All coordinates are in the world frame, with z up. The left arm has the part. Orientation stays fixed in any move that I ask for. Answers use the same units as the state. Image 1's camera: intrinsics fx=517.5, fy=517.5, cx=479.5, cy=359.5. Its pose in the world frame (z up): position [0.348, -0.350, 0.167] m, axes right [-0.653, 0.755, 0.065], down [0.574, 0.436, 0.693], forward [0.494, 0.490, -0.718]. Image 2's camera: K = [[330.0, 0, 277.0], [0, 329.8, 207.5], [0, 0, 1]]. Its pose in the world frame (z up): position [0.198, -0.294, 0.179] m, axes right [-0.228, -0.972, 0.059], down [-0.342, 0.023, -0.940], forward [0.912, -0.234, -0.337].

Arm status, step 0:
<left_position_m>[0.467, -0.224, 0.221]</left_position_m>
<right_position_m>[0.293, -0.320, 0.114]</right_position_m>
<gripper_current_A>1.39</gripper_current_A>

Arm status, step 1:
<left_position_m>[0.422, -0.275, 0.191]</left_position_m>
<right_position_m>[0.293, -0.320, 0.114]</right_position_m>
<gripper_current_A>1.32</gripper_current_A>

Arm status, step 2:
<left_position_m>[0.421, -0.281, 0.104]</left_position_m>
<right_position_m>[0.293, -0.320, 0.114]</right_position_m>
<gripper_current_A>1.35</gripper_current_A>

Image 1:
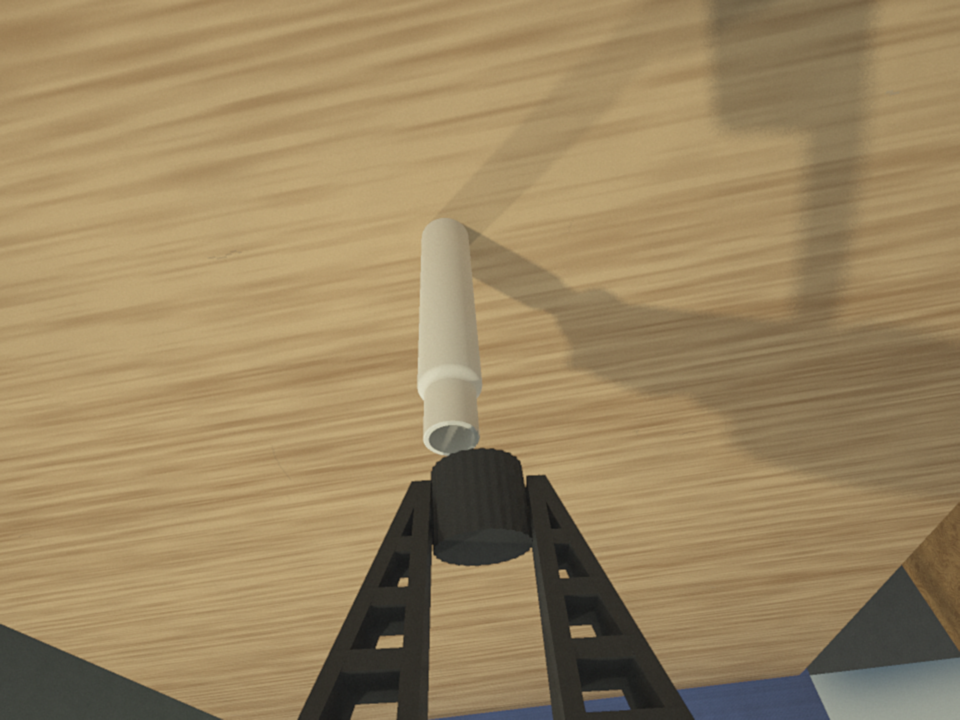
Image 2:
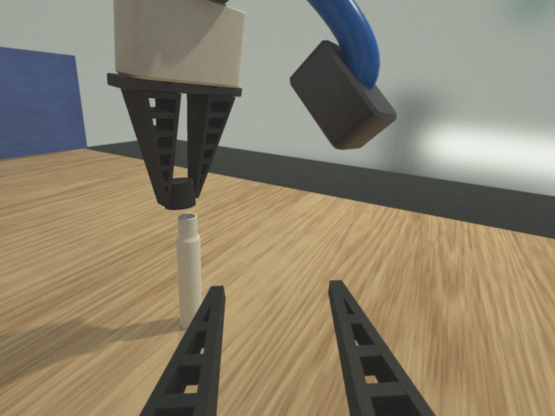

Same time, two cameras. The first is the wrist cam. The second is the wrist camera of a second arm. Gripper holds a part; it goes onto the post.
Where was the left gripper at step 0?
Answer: [0.467, -0.224, 0.221]

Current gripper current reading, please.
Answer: 1.35 A

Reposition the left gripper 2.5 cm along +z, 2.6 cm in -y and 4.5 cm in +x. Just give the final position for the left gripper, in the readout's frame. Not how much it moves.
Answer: [0.466, -0.307, 0.129]
